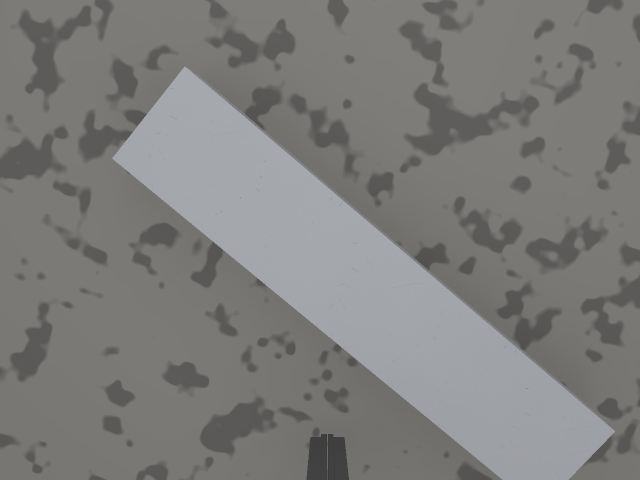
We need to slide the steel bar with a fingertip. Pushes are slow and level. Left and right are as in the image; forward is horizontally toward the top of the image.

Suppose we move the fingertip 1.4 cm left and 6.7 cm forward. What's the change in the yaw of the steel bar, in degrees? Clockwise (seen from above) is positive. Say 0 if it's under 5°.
16

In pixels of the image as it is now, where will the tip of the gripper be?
[269, 199]

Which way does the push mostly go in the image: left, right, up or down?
up

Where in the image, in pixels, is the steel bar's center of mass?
[368, 291]

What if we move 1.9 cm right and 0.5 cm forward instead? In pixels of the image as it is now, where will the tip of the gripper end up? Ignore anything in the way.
[401, 438]

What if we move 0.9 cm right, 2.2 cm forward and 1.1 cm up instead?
[366, 393]

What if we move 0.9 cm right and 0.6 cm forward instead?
[361, 434]
